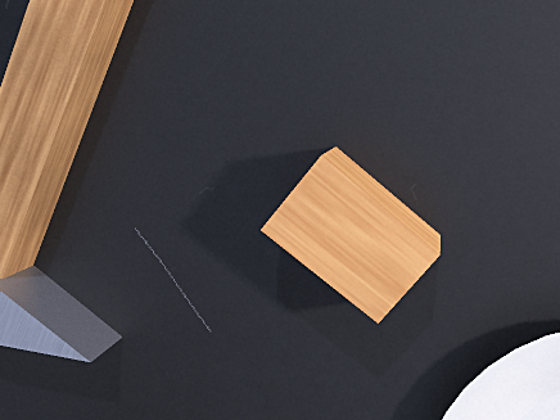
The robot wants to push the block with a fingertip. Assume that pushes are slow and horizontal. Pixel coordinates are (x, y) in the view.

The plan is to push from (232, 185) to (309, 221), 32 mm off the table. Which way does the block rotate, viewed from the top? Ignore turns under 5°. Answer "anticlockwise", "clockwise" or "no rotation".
no rotation
